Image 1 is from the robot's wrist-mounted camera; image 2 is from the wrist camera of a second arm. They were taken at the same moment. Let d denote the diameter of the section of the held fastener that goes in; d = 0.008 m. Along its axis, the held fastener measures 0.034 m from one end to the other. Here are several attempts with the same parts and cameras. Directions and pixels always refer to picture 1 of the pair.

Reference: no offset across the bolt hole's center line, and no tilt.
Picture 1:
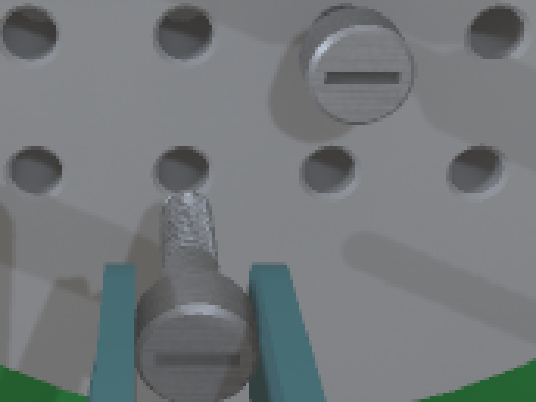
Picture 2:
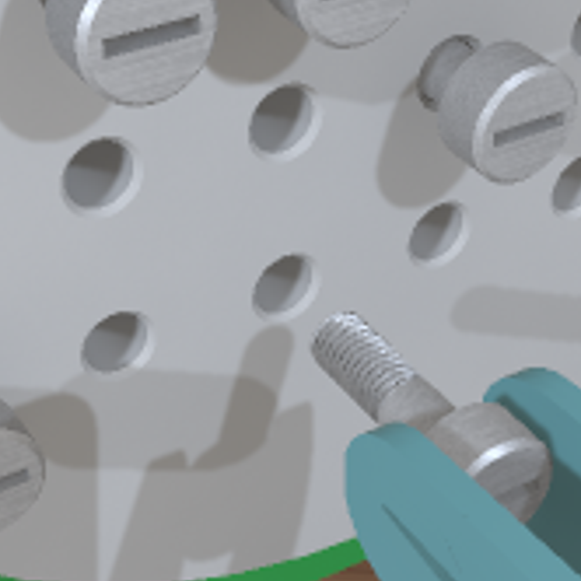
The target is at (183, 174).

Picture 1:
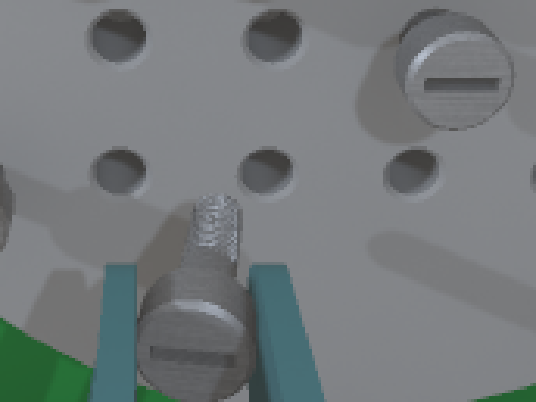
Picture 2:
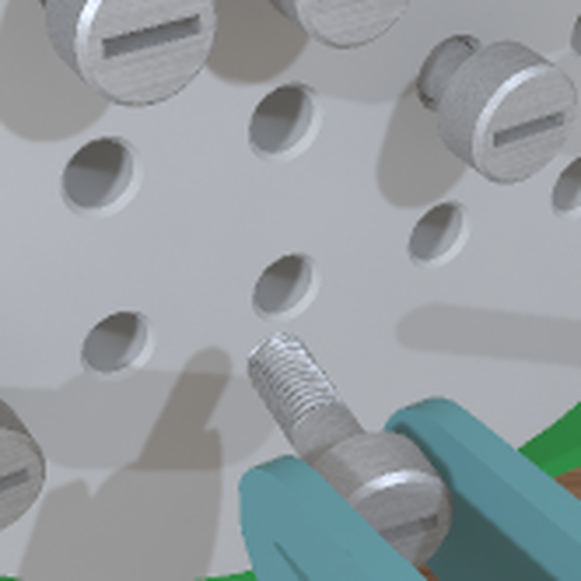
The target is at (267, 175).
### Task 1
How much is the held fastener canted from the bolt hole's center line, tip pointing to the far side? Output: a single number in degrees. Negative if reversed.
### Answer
4

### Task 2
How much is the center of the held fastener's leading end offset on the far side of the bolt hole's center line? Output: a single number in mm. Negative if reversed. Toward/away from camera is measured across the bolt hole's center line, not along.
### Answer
-1.9

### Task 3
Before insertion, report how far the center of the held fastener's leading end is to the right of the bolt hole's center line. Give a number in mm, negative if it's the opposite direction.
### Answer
-8.7

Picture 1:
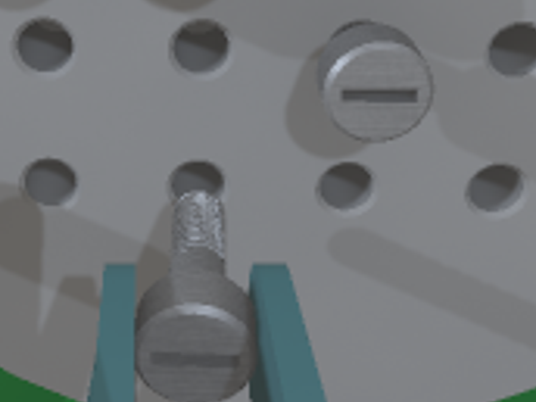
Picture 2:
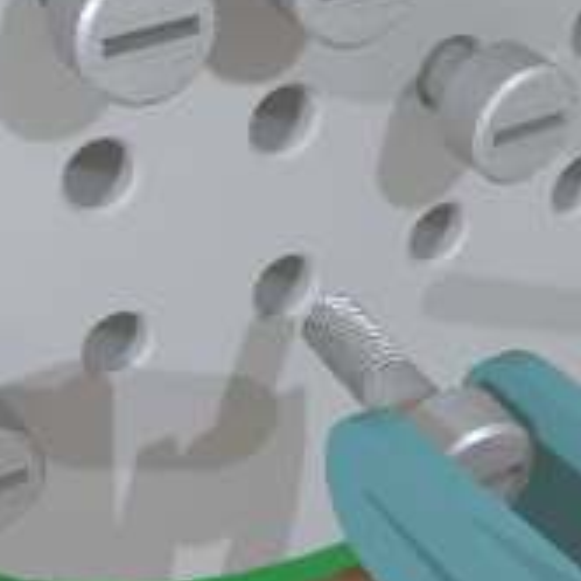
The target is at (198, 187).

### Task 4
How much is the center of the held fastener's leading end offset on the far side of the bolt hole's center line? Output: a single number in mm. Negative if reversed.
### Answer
-1.6

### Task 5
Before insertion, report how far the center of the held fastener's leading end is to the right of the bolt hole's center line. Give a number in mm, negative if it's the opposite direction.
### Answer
0.0

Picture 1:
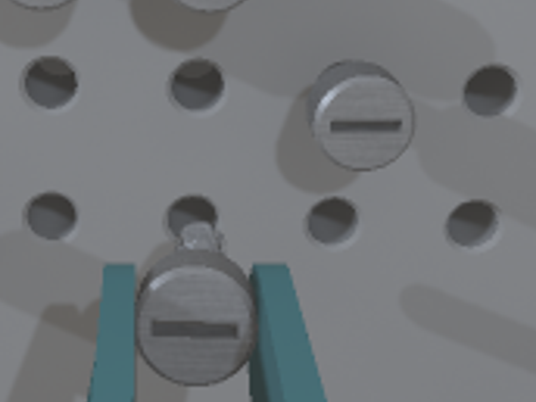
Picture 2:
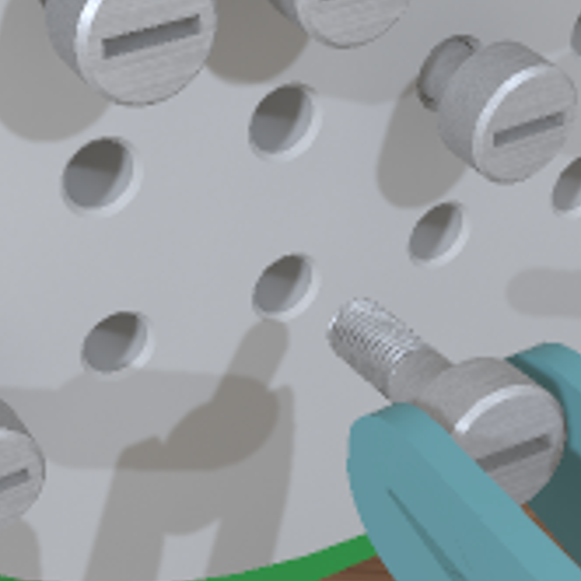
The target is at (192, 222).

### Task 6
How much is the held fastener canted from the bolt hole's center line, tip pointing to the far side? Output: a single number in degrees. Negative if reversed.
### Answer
11

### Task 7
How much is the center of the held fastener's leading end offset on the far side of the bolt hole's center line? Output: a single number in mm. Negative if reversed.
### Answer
-3.8

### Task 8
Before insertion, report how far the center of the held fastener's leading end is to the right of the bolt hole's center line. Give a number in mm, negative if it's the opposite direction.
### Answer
0.8

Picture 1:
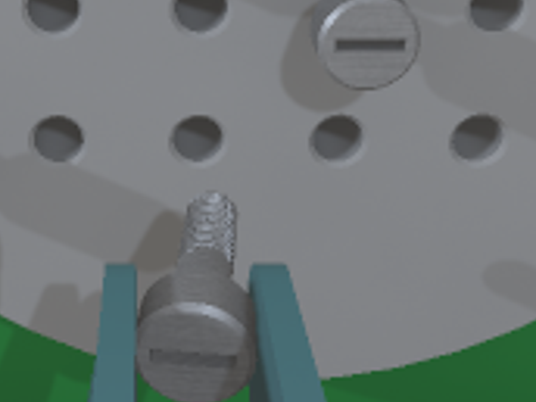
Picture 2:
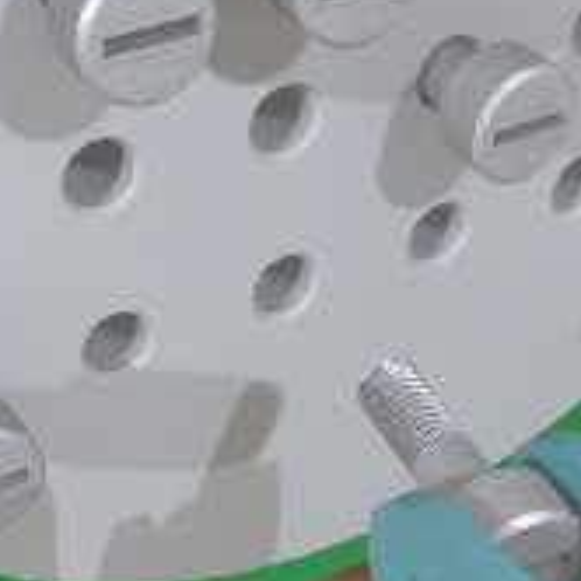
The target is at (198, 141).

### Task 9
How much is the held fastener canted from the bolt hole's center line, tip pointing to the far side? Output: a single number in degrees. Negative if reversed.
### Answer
1

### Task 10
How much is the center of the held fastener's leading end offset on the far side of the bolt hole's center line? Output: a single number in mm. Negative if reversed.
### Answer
1.2

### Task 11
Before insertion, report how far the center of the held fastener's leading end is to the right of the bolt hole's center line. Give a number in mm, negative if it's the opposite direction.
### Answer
0.9
